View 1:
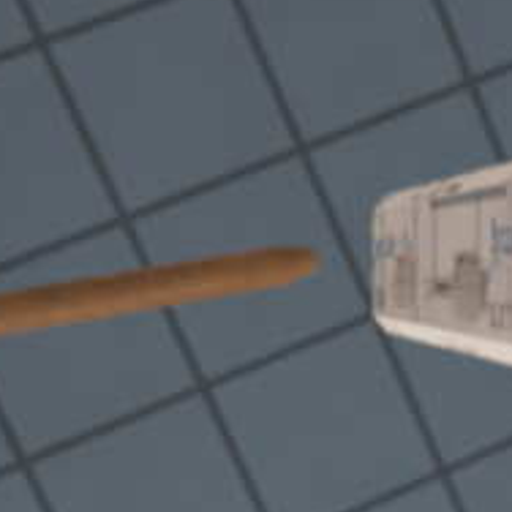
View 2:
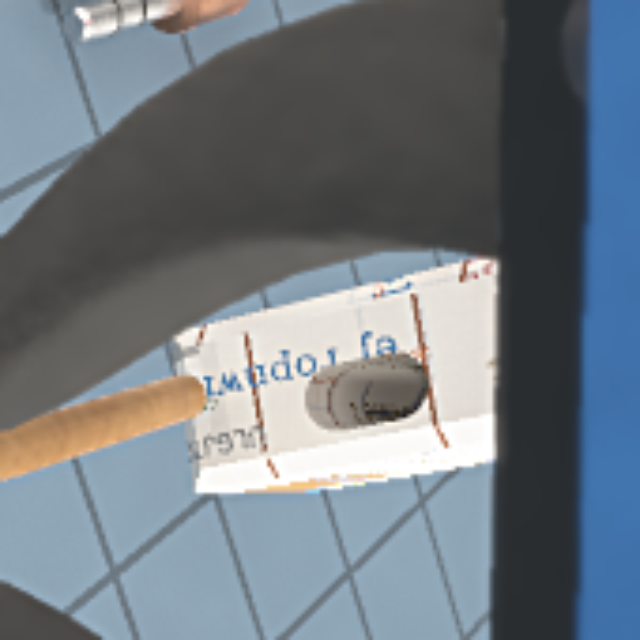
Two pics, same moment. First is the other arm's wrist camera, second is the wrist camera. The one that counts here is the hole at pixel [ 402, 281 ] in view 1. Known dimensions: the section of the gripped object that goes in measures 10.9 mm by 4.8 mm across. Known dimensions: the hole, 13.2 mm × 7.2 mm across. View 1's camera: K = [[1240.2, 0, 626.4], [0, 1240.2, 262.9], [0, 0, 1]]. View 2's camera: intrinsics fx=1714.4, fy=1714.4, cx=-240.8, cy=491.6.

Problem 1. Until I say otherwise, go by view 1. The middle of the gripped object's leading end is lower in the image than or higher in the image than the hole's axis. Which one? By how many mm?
higher, 2.6 mm
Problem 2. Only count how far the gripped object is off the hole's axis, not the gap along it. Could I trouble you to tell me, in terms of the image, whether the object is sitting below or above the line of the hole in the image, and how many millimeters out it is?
Above, 2.6 mm
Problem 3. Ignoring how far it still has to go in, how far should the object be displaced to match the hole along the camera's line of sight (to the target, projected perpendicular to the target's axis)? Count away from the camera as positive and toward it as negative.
-17.0 mm
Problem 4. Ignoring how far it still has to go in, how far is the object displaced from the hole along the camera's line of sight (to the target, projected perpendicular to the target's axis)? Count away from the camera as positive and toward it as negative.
+17.0 mm
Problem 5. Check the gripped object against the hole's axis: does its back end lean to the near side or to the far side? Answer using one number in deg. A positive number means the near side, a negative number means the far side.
-4
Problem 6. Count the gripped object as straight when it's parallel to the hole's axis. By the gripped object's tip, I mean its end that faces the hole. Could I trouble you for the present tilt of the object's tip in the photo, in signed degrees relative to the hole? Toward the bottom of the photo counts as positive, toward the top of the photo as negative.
-10°
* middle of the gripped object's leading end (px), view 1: x=314, y=260
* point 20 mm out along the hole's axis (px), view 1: x=226, y=282
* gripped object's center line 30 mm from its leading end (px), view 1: x=64, y=303
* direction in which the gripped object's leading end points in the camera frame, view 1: [0.94, -0.18, 0.31]
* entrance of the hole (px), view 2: x=364, y=392
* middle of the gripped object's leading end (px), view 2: x=178, y=397
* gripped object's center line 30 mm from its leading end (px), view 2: x=25, y=445
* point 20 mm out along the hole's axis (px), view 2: x=285, y=384
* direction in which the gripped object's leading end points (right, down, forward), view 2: [0.66, -0.19, 0.72]
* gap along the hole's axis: 7.9 mm
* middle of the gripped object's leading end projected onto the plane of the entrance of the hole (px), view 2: x=211, y=400
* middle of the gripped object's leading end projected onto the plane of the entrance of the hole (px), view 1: x=376, y=260
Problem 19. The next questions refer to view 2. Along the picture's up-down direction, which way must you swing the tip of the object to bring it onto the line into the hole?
Downward
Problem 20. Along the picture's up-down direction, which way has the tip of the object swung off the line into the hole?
Upward
